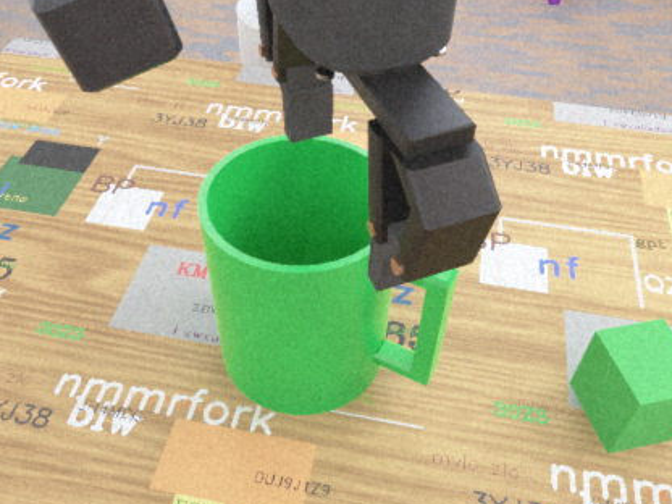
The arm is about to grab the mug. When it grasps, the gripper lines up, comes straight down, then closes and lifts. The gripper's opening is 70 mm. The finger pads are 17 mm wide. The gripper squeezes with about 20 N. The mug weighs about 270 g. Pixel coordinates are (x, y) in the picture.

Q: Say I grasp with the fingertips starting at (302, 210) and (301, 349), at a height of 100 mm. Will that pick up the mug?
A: Yes
